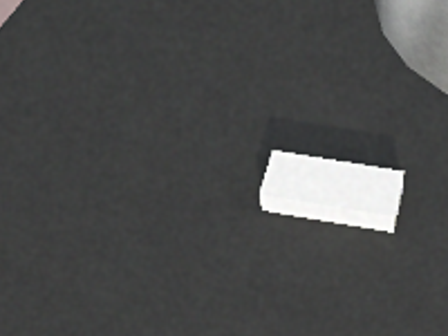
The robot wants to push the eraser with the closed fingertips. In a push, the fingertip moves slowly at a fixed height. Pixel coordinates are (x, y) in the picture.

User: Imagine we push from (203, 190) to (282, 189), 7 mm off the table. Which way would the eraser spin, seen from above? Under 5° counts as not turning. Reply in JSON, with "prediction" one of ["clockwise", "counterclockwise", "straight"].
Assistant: {"prediction": "straight"}
